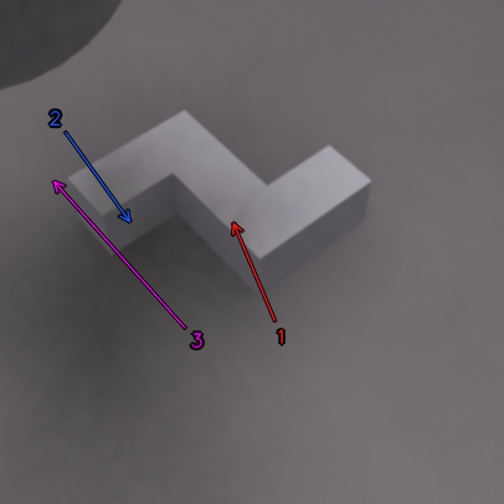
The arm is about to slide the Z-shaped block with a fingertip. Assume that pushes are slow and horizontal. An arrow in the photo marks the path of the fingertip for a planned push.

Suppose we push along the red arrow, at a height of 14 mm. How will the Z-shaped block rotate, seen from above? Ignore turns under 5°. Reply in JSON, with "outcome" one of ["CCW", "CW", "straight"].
{"outcome": "straight"}

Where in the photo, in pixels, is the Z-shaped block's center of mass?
(220, 199)

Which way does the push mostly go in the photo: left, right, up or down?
up

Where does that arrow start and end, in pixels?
From (274, 320) to (233, 223)
